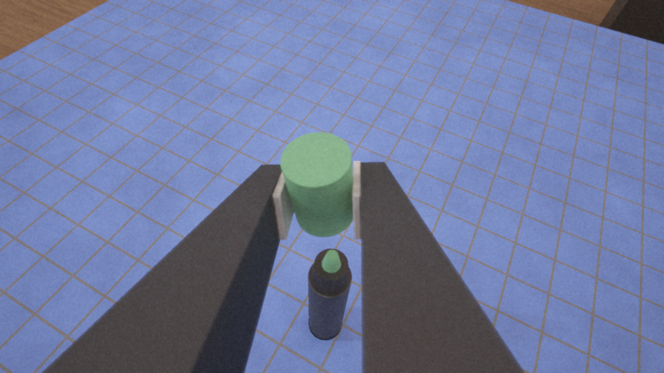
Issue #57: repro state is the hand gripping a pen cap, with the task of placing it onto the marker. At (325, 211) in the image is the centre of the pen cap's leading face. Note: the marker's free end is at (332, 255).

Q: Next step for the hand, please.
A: Swing the pen cap's rear end 7.0° right, pivoting on its bottom. Move the pen cap 3.9 mm right and 4.3 mm toward the camera. Then guide it straight on.
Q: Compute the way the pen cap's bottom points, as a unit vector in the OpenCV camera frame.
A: [0.08, 0.59, 0.81]
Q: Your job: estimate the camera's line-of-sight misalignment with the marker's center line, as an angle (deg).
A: 25.7
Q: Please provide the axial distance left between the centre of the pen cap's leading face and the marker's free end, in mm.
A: 24.9
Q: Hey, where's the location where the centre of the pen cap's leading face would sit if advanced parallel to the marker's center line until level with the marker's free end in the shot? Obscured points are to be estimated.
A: (323, 244)
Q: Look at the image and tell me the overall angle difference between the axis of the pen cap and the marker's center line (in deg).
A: 7.0
